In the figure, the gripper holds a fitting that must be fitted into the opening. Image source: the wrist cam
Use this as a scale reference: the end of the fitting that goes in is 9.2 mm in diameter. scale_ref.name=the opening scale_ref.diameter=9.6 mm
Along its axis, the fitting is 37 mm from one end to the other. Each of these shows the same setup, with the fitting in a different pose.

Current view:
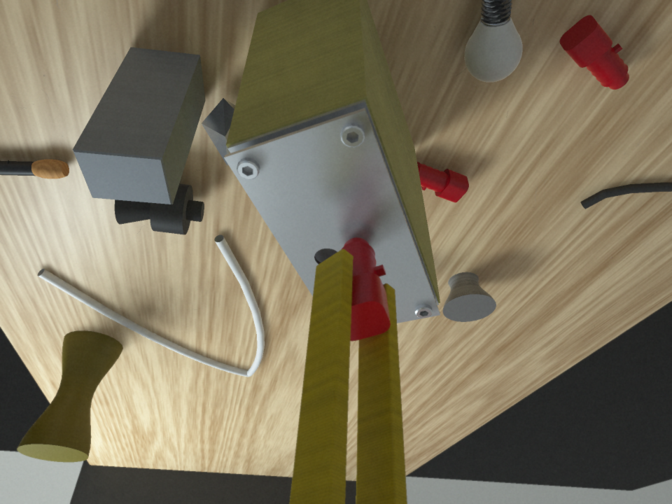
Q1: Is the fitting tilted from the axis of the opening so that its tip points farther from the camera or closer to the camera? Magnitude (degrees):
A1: farther, 9.6 degrees

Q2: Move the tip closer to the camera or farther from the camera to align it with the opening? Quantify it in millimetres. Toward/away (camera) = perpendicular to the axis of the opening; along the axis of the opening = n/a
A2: farther, 6.6 mm

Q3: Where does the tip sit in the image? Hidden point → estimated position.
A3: (356, 247)

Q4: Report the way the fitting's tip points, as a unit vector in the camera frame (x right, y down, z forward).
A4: [0.00, -0.57, 0.82]

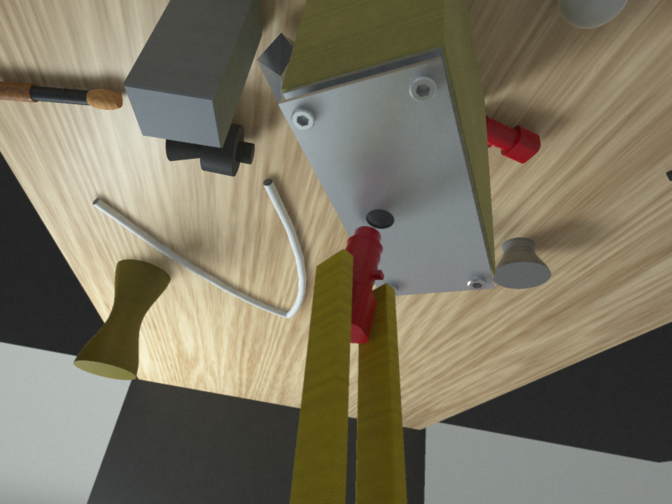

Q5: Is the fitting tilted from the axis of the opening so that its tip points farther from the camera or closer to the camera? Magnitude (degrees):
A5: closer, 4.3 degrees

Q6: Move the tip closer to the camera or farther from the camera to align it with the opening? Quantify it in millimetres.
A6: closer, 3.3 mm

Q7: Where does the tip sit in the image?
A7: (368, 234)

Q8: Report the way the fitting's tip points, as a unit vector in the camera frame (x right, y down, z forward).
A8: [0.25, -0.80, 0.55]

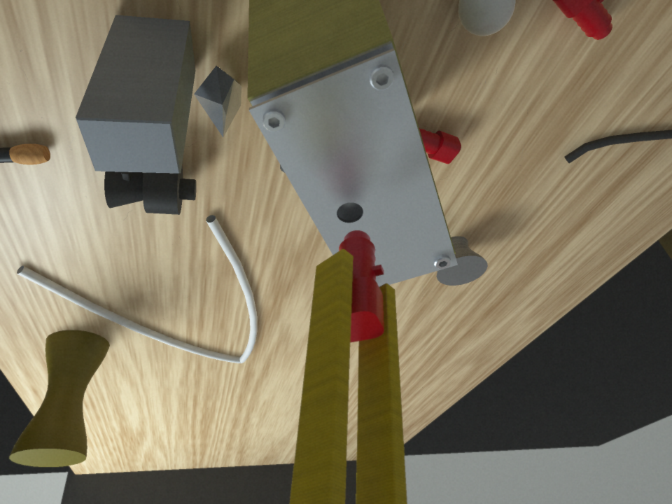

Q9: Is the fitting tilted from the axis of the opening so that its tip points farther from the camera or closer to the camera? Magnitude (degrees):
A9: farther, 2.0 degrees

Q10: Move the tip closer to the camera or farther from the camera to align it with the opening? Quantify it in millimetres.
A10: closer, 1.8 mm

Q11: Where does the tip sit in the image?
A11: (357, 239)

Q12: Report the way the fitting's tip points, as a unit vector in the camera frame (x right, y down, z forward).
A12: [0.05, -0.70, 0.72]

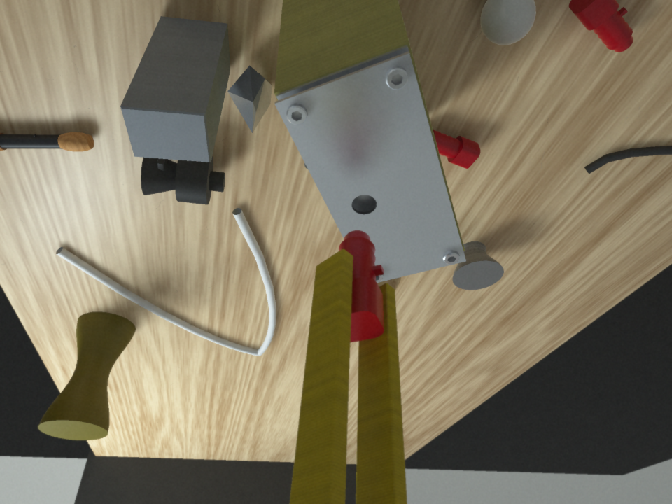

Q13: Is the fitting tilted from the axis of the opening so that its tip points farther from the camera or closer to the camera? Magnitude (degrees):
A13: farther, 0.4 degrees

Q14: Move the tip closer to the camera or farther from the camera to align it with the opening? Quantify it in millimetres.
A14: farther, 3.3 mm

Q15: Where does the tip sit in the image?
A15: (357, 239)

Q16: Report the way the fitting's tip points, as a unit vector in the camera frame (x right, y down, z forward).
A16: [0.05, -0.70, 0.72]

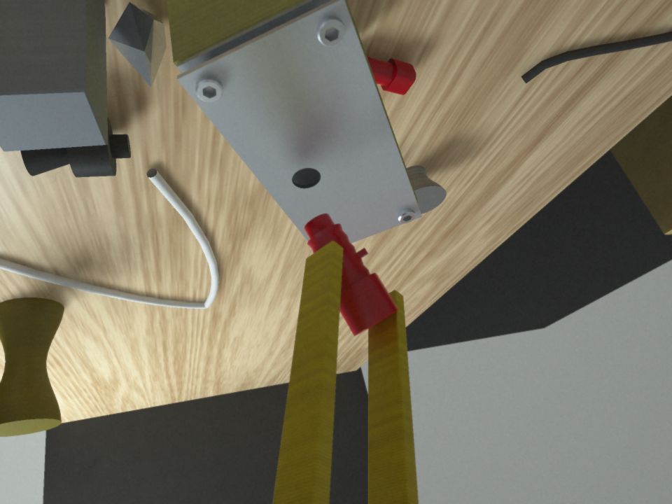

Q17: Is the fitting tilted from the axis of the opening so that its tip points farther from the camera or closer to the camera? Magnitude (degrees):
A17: closer, 20.3 degrees

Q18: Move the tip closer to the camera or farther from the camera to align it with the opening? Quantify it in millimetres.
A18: closer, 3.8 mm

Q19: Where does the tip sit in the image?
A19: (316, 221)

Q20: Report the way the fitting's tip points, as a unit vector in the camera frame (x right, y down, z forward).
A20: [-0.50, -0.84, 0.21]

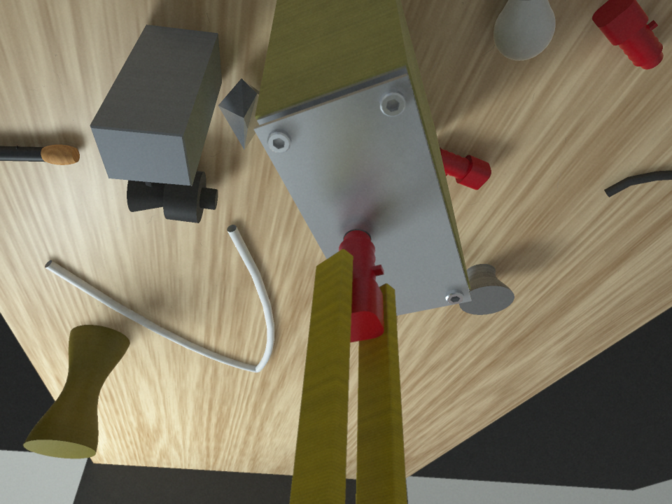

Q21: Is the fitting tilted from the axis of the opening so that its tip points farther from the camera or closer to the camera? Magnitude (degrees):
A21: 0.0 degrees

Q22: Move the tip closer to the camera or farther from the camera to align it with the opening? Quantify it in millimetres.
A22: 0.0 mm

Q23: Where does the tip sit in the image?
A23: (357, 239)

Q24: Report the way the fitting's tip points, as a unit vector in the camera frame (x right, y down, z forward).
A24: [0.05, -0.70, 0.72]

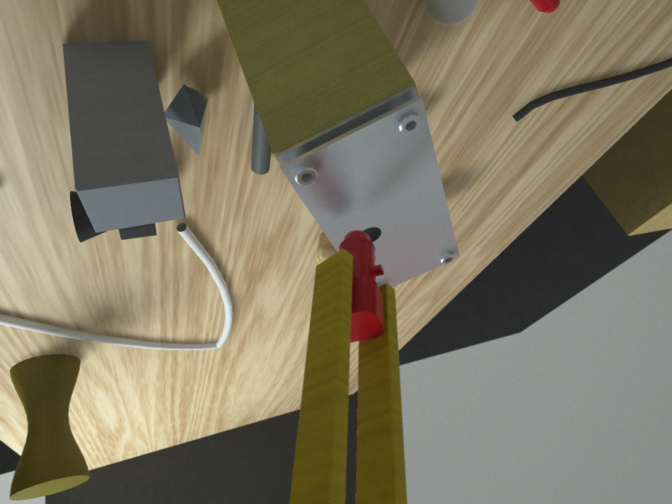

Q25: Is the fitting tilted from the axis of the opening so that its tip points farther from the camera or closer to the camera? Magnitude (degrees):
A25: farther, 15.0 degrees

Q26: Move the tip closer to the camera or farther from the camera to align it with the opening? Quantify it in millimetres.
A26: farther, 12.0 mm

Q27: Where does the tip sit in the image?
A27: (357, 239)

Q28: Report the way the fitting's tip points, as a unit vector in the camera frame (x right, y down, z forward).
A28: [0.05, -0.70, 0.72]

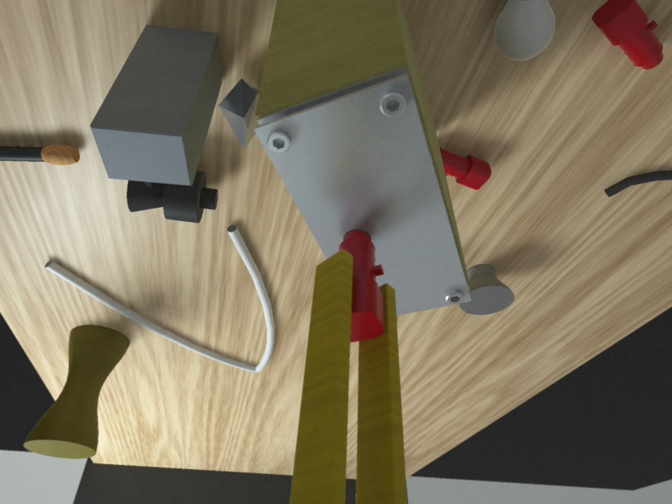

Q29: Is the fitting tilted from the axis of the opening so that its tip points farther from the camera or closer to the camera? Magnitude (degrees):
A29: 0.0 degrees

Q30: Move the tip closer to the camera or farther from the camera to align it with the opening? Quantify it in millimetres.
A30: 0.0 mm

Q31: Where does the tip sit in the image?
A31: (357, 239)

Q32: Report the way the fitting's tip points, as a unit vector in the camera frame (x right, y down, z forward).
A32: [0.05, -0.70, 0.72]
